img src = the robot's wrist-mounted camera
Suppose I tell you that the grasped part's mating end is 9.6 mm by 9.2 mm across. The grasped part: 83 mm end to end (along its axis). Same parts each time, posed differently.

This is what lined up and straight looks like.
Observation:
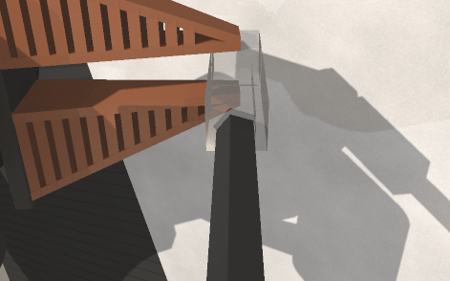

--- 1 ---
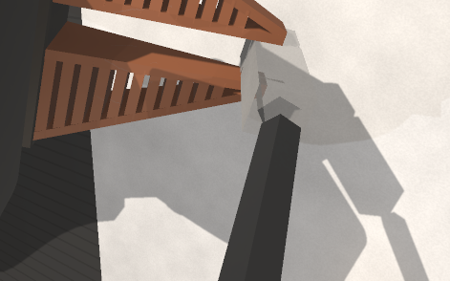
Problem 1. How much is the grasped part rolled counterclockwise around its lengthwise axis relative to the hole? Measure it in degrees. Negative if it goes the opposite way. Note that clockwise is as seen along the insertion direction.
2
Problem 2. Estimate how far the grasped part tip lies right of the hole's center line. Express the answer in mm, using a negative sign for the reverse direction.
0
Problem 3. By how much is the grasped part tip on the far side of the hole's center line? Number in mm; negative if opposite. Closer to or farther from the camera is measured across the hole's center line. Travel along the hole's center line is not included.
-1
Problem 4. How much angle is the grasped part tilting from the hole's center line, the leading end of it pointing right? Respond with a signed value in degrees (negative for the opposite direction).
14
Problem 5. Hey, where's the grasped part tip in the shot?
[281, 130]

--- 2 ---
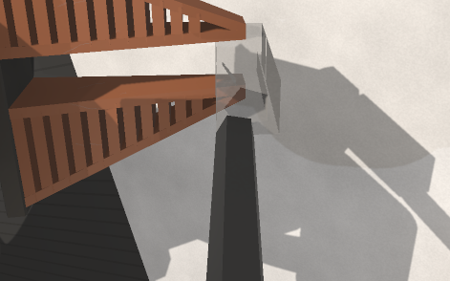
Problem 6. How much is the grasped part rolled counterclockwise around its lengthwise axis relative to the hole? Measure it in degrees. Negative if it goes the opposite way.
8
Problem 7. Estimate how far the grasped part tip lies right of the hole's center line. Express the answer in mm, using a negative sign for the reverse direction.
-4
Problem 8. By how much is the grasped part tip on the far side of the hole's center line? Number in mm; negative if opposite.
6
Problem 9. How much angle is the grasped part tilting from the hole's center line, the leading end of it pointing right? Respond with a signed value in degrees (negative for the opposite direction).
3
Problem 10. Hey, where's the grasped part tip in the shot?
[236, 130]

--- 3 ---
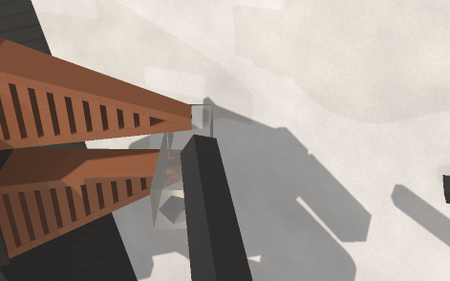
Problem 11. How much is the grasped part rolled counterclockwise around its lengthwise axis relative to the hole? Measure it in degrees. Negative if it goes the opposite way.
0
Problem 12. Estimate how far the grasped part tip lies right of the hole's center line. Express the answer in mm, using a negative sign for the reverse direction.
4
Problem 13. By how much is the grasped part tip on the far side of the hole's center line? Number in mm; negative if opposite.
-29
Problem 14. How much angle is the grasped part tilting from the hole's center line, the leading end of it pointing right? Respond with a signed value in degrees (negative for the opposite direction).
-10
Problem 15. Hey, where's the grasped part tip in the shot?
[200, 150]

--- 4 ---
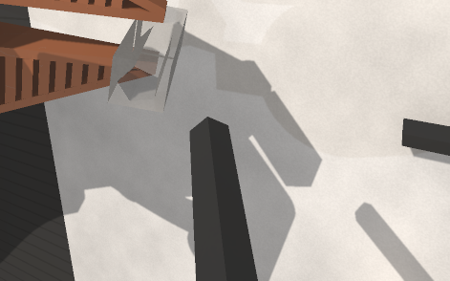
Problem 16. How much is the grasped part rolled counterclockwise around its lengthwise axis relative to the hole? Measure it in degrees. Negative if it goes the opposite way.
-2
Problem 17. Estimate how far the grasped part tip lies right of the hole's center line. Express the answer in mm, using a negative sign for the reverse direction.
21
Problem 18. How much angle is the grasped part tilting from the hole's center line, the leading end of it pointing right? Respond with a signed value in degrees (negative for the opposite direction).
-7
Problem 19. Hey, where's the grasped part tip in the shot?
[209, 133]

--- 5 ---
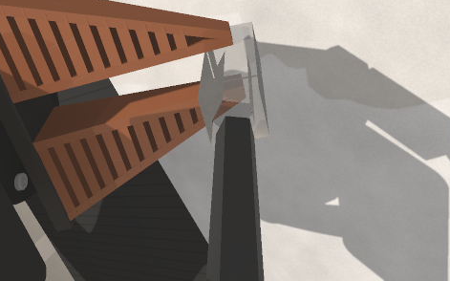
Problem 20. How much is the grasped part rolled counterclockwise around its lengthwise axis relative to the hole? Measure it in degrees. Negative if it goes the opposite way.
0
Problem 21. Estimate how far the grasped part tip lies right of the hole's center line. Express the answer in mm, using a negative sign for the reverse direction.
0
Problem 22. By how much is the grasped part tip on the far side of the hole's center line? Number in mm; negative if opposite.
0
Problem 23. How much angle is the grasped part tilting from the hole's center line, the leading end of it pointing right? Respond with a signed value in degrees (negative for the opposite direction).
0
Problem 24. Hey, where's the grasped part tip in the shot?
[235, 130]

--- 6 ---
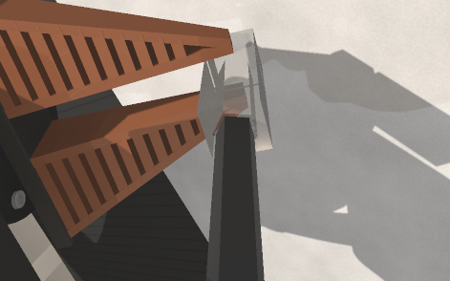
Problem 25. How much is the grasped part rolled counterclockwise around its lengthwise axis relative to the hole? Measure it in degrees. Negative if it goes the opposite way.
0
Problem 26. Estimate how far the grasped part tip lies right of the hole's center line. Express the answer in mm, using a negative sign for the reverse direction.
0
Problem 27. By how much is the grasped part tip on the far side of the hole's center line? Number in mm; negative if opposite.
0
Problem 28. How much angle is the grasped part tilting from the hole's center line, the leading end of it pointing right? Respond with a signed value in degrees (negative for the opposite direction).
0
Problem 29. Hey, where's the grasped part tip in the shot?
[235, 130]

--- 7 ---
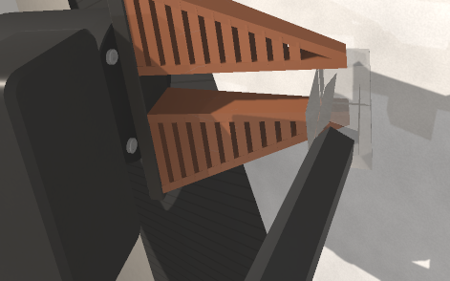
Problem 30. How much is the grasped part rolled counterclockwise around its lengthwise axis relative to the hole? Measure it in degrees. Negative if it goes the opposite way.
-8
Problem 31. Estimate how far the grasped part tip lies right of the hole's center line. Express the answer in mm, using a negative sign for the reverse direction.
-1
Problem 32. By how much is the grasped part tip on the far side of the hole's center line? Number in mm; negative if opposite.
-4
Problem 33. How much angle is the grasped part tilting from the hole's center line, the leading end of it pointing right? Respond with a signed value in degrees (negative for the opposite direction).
10
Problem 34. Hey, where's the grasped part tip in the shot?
[335, 145]
